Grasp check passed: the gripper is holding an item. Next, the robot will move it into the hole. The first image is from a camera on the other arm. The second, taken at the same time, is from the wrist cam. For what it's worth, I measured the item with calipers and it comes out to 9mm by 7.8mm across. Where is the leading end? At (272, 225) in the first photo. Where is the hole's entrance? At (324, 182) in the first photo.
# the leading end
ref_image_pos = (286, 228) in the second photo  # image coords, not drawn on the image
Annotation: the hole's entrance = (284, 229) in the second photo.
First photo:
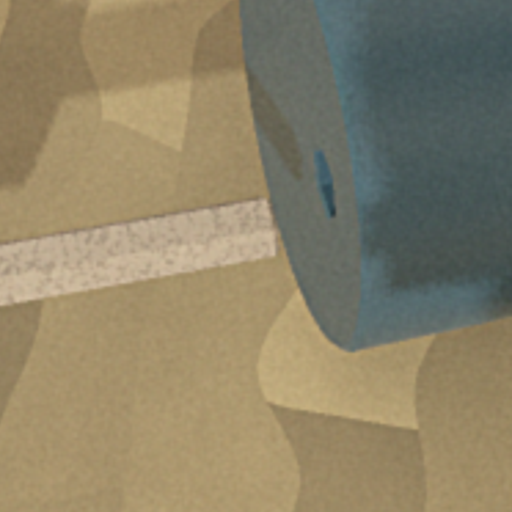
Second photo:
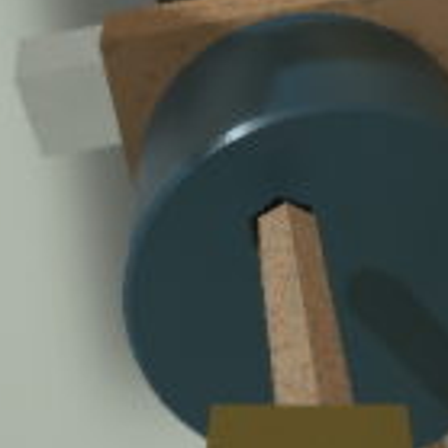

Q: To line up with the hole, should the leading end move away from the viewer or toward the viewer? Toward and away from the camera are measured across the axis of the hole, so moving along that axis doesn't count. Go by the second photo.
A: away

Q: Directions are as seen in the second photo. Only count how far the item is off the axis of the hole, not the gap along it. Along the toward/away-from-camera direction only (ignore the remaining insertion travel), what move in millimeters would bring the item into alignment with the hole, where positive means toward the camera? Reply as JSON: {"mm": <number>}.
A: {"mm": -4.8}

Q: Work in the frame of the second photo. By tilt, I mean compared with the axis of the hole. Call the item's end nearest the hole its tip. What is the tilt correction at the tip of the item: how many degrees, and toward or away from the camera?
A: 1.8° away from the camera

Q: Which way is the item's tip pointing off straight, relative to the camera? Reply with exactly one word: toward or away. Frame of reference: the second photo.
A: toward

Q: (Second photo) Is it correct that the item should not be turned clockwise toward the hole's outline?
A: Yes

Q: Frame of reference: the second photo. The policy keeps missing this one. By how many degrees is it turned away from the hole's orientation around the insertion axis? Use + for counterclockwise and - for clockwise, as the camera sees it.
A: -9.0°

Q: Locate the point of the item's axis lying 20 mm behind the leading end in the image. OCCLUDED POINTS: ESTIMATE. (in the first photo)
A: (127, 251)

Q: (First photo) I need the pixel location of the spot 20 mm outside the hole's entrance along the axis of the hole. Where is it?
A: (183, 211)

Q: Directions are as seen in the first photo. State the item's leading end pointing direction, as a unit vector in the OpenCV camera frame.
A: [0.98, -0.18, 0.12]

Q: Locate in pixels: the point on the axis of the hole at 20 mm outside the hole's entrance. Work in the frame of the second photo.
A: (295, 301)

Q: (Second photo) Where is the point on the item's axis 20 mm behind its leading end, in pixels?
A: (298, 309)

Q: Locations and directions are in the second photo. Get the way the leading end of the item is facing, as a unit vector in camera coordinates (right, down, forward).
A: [-0.10, -0.35, 0.93]

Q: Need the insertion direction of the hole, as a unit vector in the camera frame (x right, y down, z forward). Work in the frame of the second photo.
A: [-0.09, -0.32, 0.94]

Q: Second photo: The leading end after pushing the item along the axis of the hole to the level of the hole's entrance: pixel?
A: (282, 200)

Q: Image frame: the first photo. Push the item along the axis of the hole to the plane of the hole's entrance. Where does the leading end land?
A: (334, 212)
